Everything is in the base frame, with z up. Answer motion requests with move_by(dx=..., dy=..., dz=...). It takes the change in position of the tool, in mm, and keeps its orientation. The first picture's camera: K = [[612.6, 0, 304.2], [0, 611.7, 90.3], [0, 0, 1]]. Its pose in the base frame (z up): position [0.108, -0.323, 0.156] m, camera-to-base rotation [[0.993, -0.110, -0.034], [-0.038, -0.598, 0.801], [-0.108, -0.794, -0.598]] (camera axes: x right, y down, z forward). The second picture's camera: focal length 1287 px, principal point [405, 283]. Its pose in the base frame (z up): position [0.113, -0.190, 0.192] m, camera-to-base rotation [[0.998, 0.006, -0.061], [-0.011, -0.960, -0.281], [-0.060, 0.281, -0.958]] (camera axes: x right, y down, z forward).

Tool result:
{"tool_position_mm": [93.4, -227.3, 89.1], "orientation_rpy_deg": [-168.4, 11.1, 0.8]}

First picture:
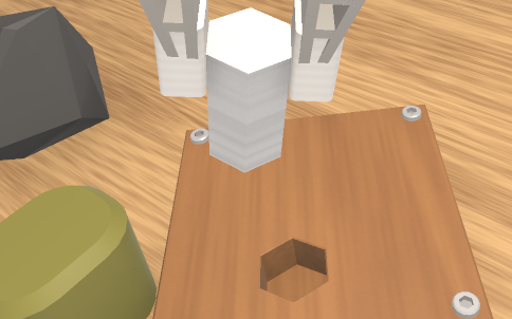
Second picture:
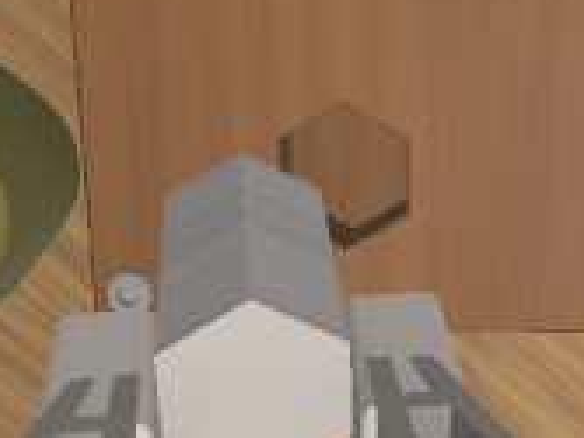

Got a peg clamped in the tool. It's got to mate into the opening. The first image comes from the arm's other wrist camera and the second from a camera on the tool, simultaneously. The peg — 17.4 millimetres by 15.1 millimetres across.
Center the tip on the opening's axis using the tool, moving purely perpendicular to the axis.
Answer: move_by(dx=5.2, dy=-3.0, dz=0.0)

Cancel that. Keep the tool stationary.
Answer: move_by(dx=0.0, dy=0.0, dz=0.0)

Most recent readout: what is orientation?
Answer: [-168.4, 11.1, 0.8]
